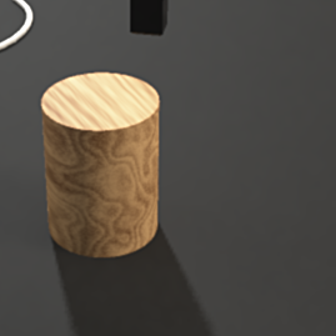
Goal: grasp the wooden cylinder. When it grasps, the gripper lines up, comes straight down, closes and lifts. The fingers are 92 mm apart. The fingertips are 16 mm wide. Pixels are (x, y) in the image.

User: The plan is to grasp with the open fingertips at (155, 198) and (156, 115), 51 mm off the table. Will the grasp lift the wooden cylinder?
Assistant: No
